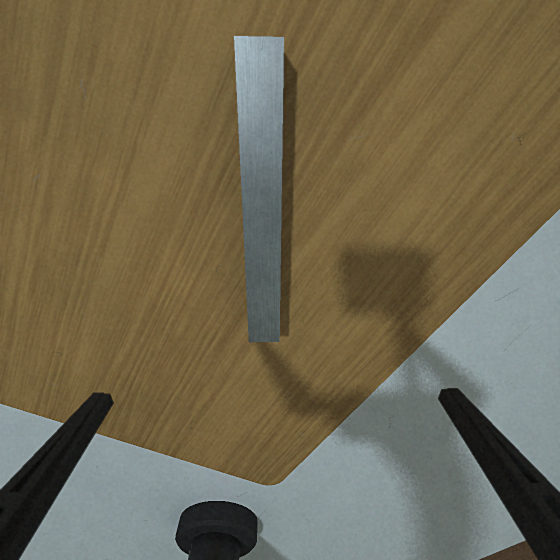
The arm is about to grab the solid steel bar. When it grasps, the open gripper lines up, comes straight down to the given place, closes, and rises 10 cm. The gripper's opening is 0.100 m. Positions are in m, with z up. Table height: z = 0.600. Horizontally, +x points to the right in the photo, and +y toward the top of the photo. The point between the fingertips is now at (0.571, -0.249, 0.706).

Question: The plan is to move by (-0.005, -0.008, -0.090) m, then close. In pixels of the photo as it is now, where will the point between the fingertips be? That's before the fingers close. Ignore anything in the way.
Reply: (268, 283)

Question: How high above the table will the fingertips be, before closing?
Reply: 0.016 m

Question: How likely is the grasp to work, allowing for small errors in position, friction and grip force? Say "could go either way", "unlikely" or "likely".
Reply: could go either way

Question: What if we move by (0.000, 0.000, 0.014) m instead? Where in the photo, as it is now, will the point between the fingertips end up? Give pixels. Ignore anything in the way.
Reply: (277, 439)

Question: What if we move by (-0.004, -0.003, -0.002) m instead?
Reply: (264, 396)
